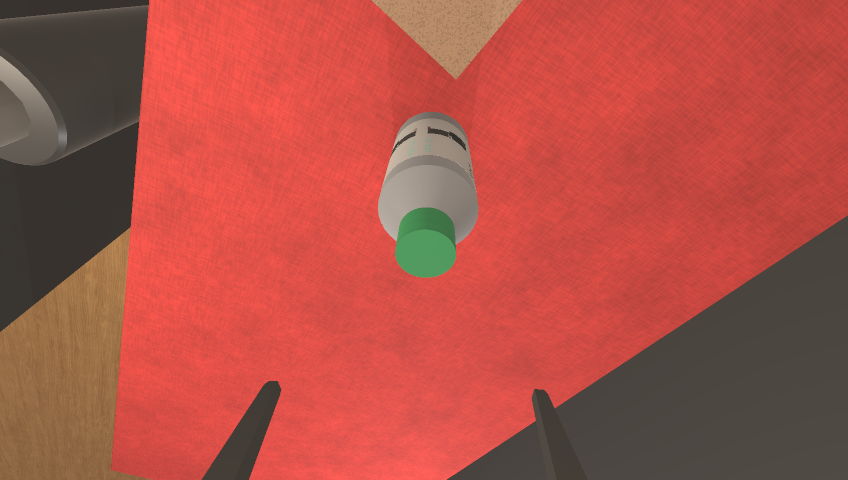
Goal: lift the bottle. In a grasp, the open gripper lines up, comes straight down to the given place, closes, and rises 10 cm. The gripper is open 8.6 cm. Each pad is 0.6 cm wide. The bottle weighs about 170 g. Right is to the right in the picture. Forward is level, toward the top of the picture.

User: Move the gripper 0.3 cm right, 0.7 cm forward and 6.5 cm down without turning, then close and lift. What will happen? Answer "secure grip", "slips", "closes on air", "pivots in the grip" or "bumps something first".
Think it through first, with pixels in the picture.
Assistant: Open fingertips: [331, 251] and [513, 254]
Their height above the table: 12.1 cm
Way in: clear.
The fingers overlap it by 0.5 cm from their tips.
Width at the pads: 2.7 cm
Once gripped, the pads press on it head-on.
Weight: about 170 g
Center of mass: [429, 181], 0.4 cm horizontally from the middle of where it's gripped
The pads can hold that.
Answer: secure grip

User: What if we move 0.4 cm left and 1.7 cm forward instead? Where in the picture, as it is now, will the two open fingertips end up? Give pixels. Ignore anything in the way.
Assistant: [255, 353] and [531, 361]

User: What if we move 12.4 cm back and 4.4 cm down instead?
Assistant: [349, 433] and [484, 438]
